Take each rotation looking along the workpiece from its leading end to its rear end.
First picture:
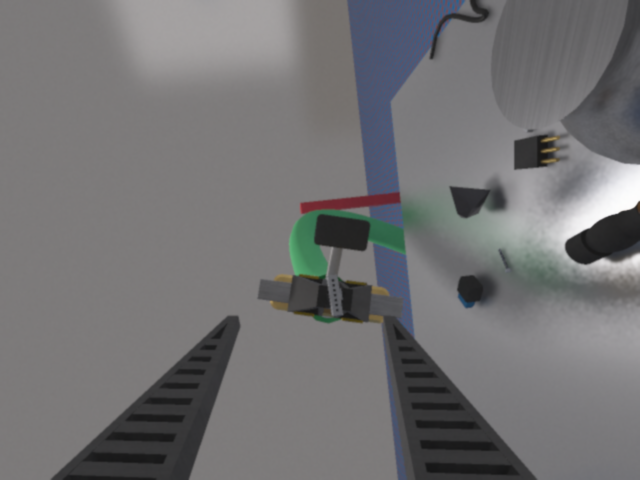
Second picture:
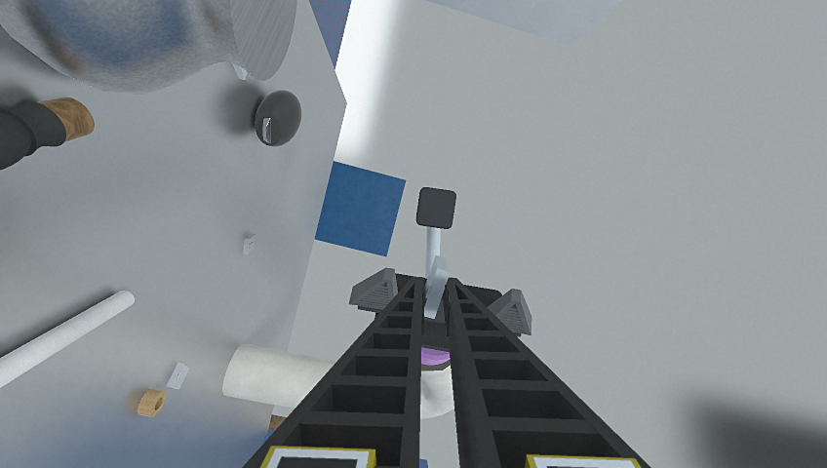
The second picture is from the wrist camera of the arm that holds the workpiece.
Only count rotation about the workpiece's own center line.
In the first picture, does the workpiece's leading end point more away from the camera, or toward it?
toward
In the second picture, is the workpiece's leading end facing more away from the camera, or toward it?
away
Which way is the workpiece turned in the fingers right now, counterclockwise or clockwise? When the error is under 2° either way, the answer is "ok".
counterclockwise
